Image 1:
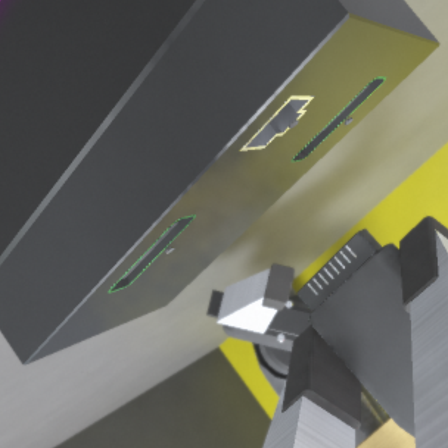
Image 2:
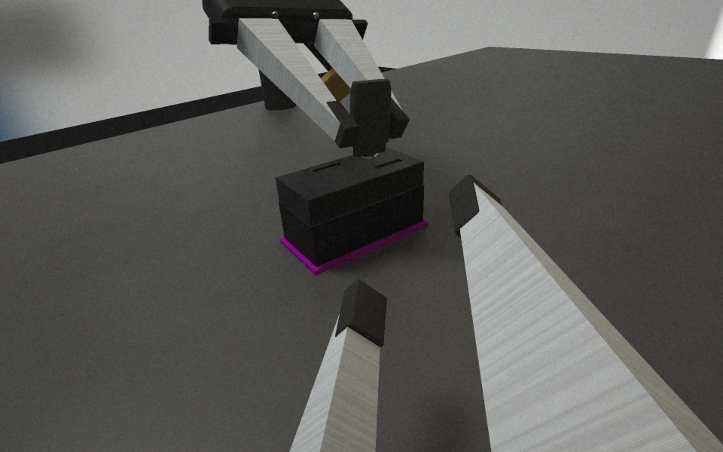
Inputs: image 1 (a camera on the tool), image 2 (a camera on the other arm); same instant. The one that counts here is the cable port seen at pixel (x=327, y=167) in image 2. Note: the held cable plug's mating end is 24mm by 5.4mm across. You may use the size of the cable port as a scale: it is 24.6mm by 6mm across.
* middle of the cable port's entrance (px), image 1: (150, 254)
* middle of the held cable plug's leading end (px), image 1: (329, 261)
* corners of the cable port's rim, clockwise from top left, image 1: (177, 220), (196, 215), (128, 285), (108, 292)
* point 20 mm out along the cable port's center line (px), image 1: (208, 335)
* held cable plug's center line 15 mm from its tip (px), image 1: (370, 307)
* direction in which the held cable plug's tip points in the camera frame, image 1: [-0.65, -0.75, 0.17]
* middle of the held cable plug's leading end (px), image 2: (369, 153)
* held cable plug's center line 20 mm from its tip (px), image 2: (370, 123)
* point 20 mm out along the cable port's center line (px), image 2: (324, 141)
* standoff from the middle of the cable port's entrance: 19.7 mm
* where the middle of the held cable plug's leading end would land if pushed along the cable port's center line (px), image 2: (370, 180)
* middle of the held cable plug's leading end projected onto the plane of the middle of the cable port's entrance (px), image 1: (282, 198)
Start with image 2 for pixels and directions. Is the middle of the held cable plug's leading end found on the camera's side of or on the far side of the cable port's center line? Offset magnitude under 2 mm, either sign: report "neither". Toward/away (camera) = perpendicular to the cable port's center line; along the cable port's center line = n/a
camera's side
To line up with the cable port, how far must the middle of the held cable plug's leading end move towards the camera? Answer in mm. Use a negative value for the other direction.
-29.5
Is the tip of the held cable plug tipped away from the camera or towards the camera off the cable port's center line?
towards
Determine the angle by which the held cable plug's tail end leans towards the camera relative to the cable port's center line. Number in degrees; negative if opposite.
-2.7
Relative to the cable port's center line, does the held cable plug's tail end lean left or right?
right
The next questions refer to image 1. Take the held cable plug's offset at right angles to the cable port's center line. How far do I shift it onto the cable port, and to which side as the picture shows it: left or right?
30.7 mm to the left
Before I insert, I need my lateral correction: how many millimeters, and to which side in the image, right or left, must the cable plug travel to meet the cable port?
30.7 mm, left
